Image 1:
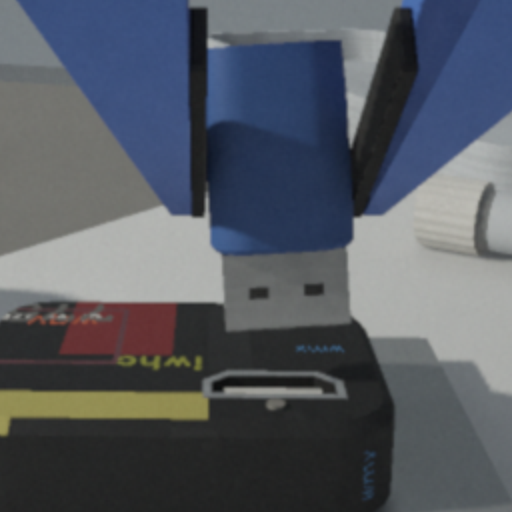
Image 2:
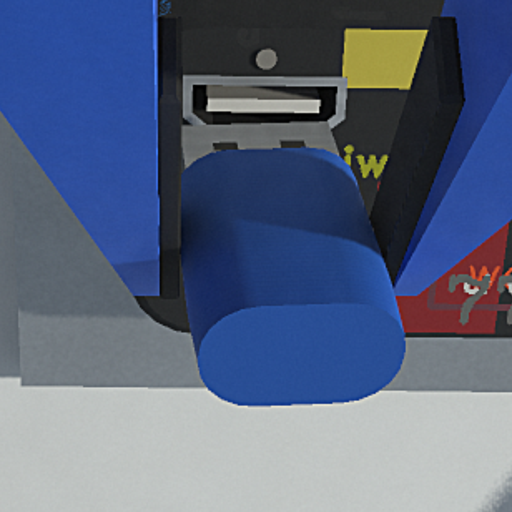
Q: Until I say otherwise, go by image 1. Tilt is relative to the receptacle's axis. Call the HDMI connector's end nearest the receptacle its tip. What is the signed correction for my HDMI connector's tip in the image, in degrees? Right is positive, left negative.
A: -5°
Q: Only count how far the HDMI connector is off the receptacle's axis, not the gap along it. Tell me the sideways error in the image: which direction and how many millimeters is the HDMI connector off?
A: Right, 1.4 mm
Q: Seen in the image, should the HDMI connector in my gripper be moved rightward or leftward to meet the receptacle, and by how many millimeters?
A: Leftward, 1.4 mm
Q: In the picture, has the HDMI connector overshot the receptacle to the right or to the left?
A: It has overshot to the right.
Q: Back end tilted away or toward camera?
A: away
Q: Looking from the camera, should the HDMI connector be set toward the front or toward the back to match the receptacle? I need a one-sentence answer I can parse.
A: It should be set toward the front.
